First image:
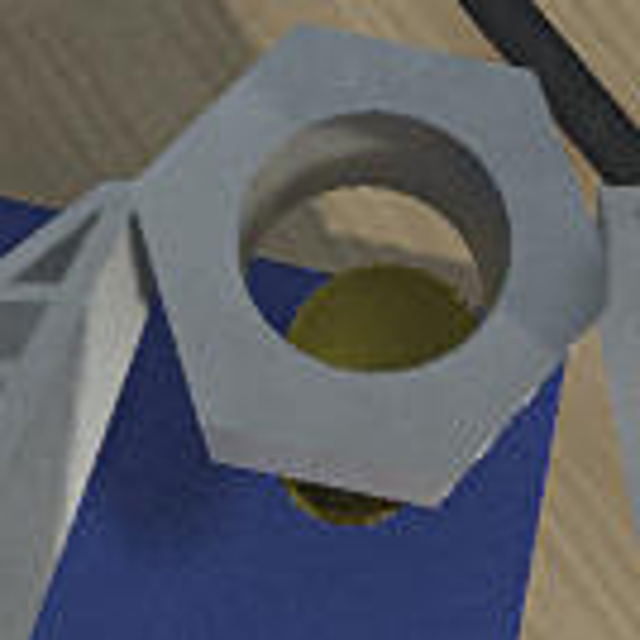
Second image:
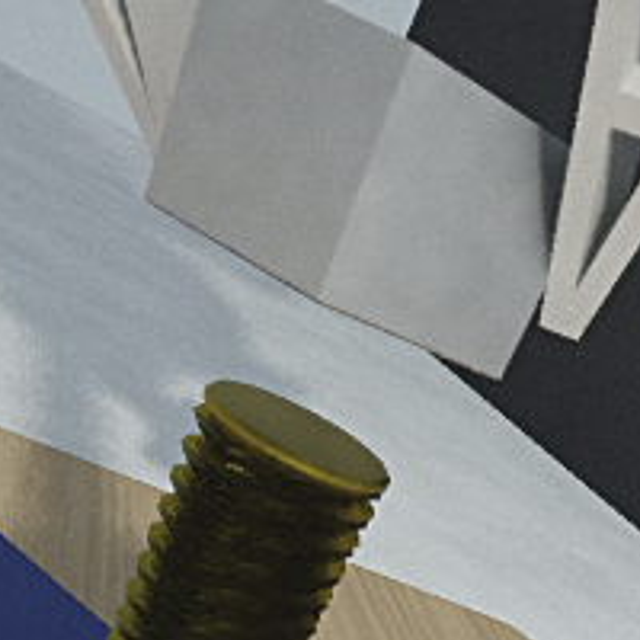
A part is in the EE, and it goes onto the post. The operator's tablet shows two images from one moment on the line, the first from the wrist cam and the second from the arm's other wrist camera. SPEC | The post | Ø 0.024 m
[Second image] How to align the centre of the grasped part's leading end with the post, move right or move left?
right

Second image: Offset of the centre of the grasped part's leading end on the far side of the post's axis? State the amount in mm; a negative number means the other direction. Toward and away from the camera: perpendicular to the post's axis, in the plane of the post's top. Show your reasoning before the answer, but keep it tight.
The second image: leading end at (337, 287), post at (302, 428)
The first image: leading end at (364, 299), post at (388, 359)
Let g be the gap along the axis, d the offset away from the second image's camera, and s the offset to the right in the second image
s ≈ -2.8 mm
In the second image it looks 14.9 mm out along the axis: 0.98 g + 0.22 d = 14.9
In the first image it looks -4.8 mm across the axis (right is positive): -0.7 d + 0.72 s = -4.8
Solving: g = 14.3 mm, d = 4.0 mm
Answer: 4.0

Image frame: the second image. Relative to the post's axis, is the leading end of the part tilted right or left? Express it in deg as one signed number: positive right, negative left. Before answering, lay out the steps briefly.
Leading end at (337, 287)
20 mm back along its center line: (416, 82)
If it were straight, that would be at (423, 87)
The difference has a component of 8.8 px left
At about 10.48 px/mm, that's 8.8 / 10.48 = 0.8 mm
Its rear end leans asin(0.8 / 20) = 2° that way, so its leading end points right
Answer: 2
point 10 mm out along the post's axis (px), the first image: (398, 337)
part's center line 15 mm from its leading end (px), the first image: (371, 256)
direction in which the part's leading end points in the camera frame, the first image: [-0.08, 0.31, 0.95]
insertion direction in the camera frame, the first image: [-0.12, 0.32, 0.94]
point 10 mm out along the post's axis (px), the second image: (340, 343)
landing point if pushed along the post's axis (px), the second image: (283, 410)
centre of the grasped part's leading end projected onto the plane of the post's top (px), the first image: (352, 335)
